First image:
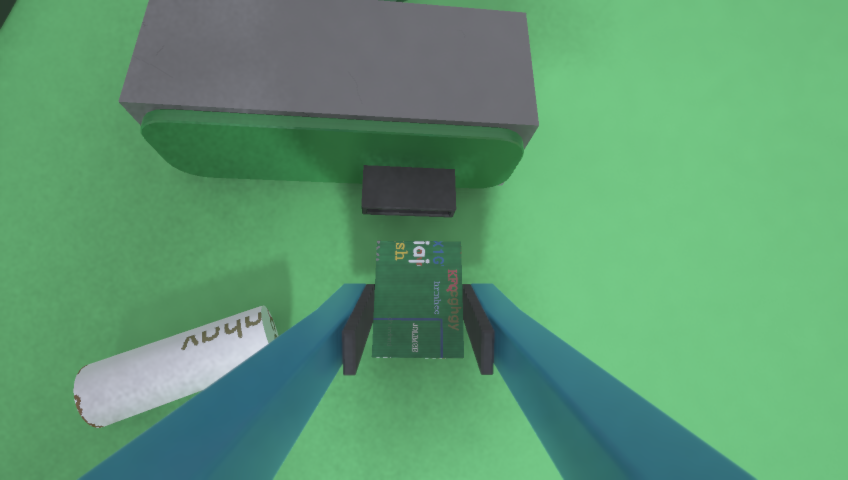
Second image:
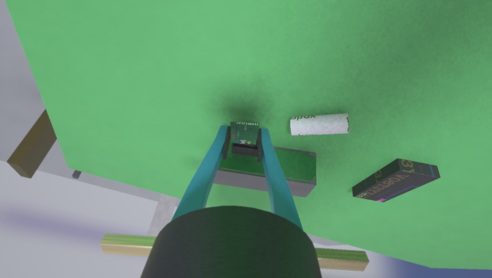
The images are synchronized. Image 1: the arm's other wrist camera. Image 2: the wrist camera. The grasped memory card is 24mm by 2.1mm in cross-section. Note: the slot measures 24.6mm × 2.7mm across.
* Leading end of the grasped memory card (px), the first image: [419, 242]
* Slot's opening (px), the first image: [408, 212]
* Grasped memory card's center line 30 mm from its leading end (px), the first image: [418, 350]
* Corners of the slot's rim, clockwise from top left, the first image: [367, 209], [449, 212], [448, 215], [367, 213]
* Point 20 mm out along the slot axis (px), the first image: [408, 277]
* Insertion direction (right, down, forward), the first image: [0.00, -0.94, 0.34]
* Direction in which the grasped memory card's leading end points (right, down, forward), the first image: [0.00, -0.94, 0.33]
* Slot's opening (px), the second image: [246, 146]
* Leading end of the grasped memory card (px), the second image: [243, 142]
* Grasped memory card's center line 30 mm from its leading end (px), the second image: [244, 124]
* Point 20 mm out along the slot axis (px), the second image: [247, 135]
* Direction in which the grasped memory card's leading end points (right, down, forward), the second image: [-0.06, 0.52, 0.85]
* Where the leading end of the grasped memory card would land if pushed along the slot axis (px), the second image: [242, 147]
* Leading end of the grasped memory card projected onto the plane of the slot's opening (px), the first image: [419, 209]

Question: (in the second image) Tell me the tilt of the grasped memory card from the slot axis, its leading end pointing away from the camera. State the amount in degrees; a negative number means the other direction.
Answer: 0

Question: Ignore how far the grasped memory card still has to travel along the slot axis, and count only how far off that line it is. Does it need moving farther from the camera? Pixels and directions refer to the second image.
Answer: Yes.

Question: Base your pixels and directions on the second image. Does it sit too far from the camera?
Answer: No.

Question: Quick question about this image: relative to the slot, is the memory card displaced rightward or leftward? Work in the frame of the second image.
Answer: It's displaced leftward.

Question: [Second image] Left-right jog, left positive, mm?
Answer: -3.1 mm

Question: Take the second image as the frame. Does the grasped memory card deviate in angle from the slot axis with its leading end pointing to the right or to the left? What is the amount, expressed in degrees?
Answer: 0°

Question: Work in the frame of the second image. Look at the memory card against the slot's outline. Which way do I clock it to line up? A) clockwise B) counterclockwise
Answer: A

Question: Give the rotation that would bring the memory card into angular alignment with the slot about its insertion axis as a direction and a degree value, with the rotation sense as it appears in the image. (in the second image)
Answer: clockwise 5 deg

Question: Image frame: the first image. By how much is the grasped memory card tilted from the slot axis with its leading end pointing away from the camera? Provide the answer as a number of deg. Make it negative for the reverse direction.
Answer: 0

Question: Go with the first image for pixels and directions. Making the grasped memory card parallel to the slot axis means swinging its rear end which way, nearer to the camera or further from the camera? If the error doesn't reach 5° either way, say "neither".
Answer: neither
